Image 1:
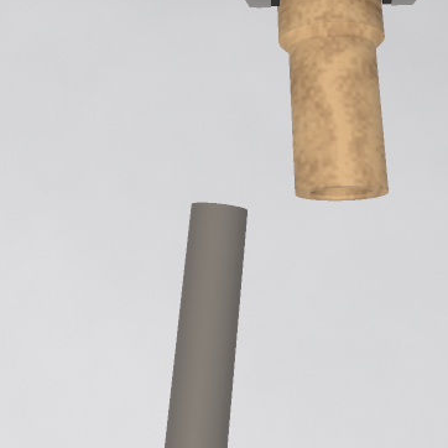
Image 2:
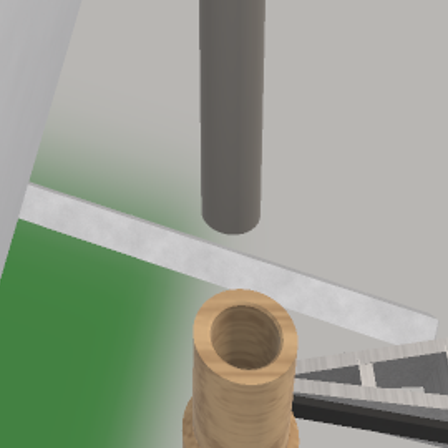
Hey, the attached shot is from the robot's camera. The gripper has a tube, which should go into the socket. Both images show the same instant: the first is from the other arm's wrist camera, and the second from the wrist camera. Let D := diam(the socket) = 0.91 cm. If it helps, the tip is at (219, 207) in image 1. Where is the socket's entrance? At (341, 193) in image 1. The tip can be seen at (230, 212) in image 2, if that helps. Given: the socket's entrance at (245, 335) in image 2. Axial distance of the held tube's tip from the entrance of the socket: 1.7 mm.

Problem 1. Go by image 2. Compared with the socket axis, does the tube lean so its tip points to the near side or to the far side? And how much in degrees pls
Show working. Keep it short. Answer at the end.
Tip at (230, 212)
30 mm back along its center line: (231, 46)
If it were straight, that would be at (235, 63)
The difference has a component of 17.7 px to the far side
At about 5.44 px/mm, that's 17.7 / 5.44 = 3.3 mm
Its back end leans asin(3.3 / 30) = 6° that way, so its tip points to the near side
=> Near side, 6 deg

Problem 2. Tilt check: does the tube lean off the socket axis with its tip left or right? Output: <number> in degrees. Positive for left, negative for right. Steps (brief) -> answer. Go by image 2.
Tip at (230, 212)
30 mm back along its center line: (231, 46)
If it were straight, that would be at (235, 63)
The difference has a component of 5.2 px left
At about 7.78 px/mm, that's 5.2 / 7.78 = 0.7 mm
Its back end leans asin(0.7 / 30) = 1° that way, so its tip points right
=> -1

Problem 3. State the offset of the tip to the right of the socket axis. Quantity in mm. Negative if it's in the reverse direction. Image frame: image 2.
-2.6

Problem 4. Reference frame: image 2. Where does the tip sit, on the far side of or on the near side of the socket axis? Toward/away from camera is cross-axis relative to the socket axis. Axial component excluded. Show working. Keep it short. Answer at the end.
Image 2: tip at (230, 212), socket at (245, 335)
Image 1: tip at (219, 207), socket at (341, 193)
Let g be the gap along the axis, d the offset away from image 2's camera, and s the offset to the right in image 2
s ≈ -2.6 mm
In image 2 it looks 16.0 mm out along the axis: 0.53 g + 0.85 d + 0.01 s = 16.0
In image 1 it looks 1.5 mm out along the axis: 0.99 g - 0.03 d - 0.15 s = 1.5
Solving: g = 1.7 mm, d = 17.8 mm
=> Far side
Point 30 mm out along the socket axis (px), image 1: (356, 422)
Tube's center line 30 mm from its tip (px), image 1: (197, 432)
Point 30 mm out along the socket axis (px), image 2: (252, 185)
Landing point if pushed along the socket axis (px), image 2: (230, 219)
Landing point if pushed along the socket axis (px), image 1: (219, 195)
